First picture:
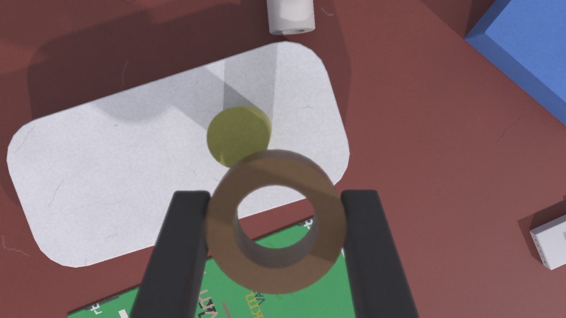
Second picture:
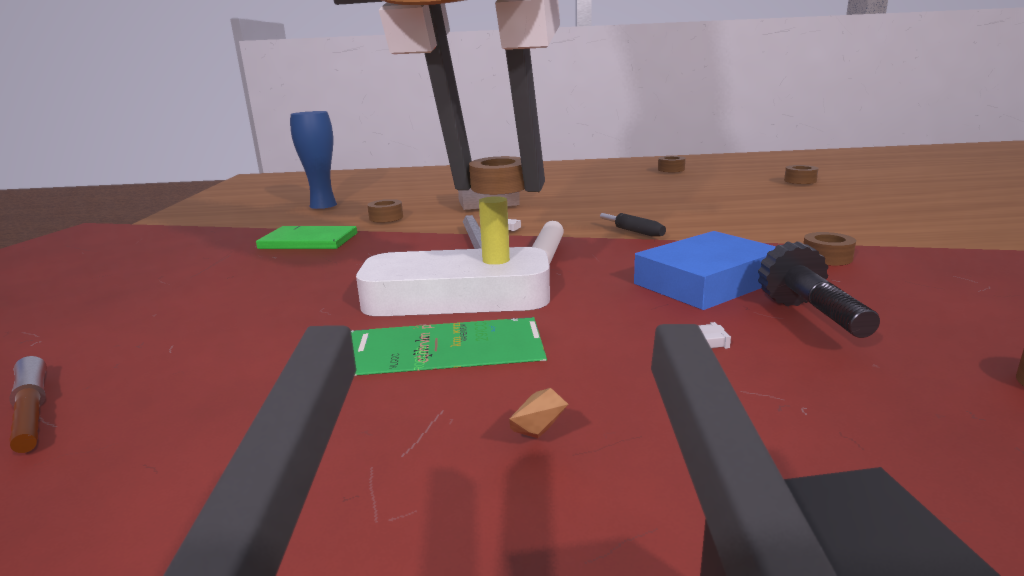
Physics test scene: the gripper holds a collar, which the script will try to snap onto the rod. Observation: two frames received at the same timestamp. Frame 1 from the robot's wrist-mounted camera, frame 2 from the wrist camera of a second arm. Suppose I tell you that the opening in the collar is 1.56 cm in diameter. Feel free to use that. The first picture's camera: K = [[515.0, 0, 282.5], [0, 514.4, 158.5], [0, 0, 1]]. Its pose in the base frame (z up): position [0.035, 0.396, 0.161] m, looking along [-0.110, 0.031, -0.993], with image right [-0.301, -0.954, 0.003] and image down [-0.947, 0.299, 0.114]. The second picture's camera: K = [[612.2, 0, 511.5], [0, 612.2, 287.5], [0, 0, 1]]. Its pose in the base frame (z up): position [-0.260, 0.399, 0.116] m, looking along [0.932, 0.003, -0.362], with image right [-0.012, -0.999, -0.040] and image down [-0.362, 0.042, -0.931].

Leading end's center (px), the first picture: (275, 211)
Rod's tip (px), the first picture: (237, 138)
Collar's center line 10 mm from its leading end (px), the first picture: (275, 225)
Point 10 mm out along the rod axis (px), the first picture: (233, 142)
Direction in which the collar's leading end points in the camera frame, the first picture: [0.00, -0.15, 0.99]
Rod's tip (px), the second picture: (492, 199)
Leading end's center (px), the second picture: (499, 187)
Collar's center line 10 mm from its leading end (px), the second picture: (498, 165)
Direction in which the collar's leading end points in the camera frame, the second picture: [0.05, 0.92, 0.40]
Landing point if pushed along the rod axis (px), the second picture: (500, 207)
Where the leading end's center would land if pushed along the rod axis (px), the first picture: (276, 202)

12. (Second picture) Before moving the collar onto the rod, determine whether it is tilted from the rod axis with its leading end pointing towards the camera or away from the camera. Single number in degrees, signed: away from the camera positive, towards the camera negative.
2

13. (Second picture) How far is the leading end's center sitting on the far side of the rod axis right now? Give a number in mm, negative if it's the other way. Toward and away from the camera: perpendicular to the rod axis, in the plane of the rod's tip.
-16.2

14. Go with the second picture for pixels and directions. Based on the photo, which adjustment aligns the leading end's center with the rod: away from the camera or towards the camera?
Away
